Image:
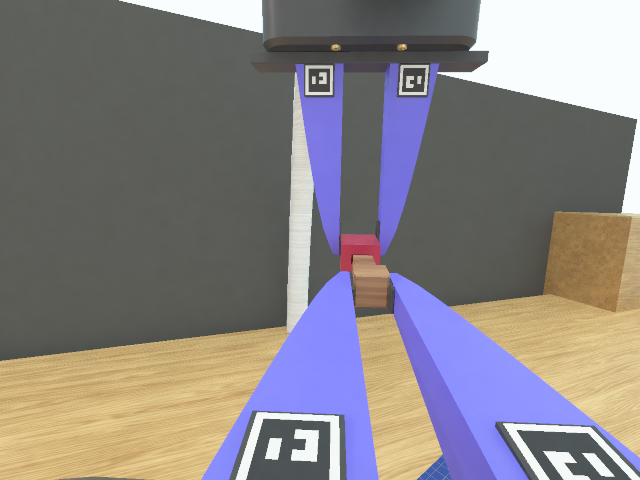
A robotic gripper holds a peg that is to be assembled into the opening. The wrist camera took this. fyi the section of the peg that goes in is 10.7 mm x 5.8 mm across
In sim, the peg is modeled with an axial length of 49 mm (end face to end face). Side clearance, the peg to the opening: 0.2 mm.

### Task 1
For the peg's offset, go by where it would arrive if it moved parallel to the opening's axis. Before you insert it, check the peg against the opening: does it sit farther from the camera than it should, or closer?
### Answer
Closer
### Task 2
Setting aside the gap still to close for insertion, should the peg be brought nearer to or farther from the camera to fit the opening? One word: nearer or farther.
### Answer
farther
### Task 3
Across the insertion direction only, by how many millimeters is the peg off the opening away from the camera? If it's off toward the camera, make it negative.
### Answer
-1.7 mm
